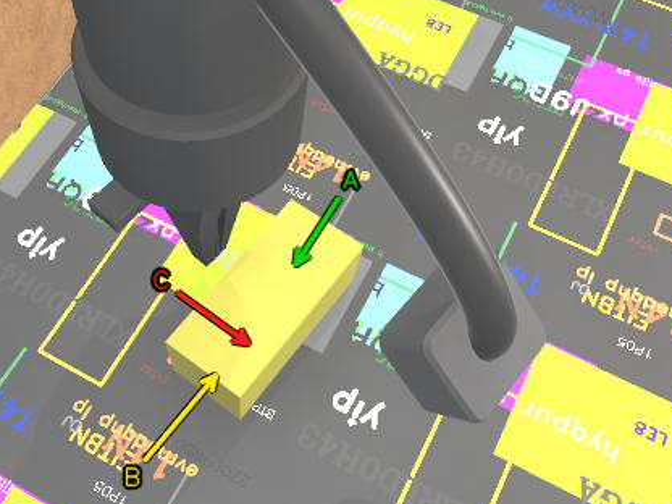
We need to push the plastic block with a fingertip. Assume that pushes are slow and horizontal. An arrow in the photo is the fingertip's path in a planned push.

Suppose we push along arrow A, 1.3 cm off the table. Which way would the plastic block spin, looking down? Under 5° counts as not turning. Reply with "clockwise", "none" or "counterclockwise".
none
